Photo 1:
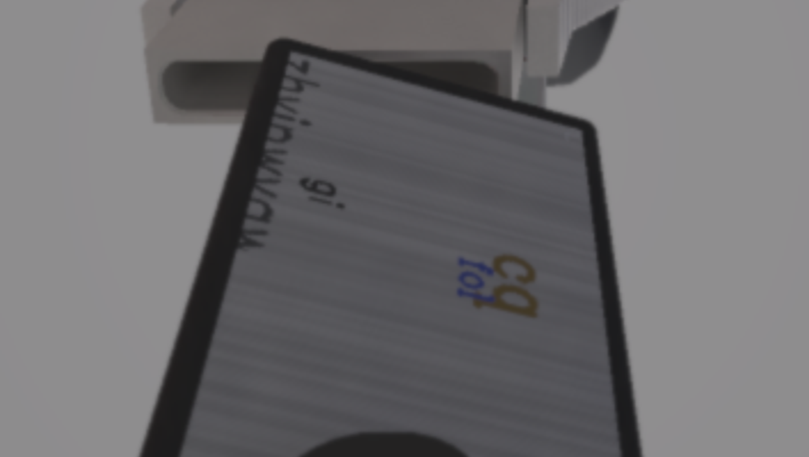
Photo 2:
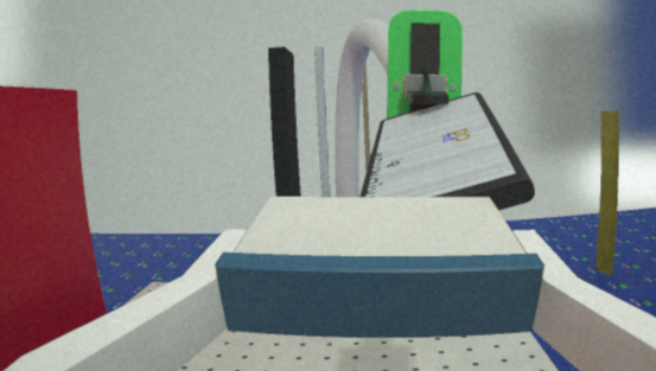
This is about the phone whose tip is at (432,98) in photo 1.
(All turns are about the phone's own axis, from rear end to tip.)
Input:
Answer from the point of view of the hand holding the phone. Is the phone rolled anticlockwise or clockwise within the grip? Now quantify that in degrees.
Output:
19 degrees clockwise

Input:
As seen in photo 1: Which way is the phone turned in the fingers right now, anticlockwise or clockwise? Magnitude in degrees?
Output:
19 degrees clockwise

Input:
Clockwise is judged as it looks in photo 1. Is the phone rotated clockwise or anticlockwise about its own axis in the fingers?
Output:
Clockwise

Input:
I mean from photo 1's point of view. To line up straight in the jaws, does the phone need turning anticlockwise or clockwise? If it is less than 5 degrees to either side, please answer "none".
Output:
Anticlockwise
